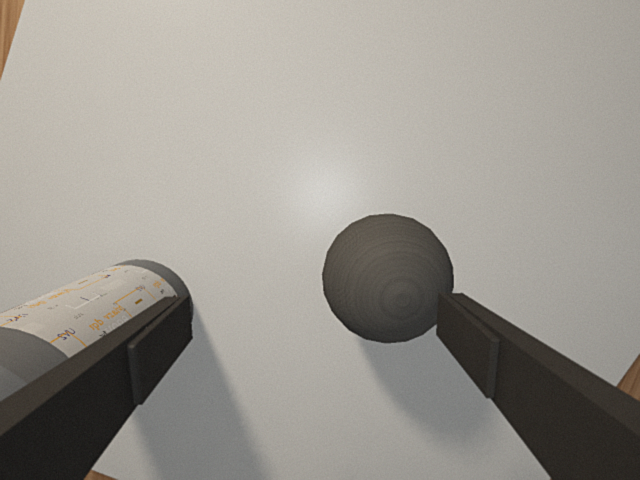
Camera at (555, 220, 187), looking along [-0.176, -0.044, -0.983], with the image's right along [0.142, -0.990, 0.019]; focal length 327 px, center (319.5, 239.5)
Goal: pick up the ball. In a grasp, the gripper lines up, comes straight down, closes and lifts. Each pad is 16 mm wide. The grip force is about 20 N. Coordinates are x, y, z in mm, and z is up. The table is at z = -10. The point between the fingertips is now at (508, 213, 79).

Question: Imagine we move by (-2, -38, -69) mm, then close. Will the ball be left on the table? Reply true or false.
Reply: false

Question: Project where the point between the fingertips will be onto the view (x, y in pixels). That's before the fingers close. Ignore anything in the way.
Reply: (380, 277)

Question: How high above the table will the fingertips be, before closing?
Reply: 20 mm

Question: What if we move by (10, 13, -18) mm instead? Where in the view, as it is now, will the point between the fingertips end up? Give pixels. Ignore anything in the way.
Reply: (285, 267)
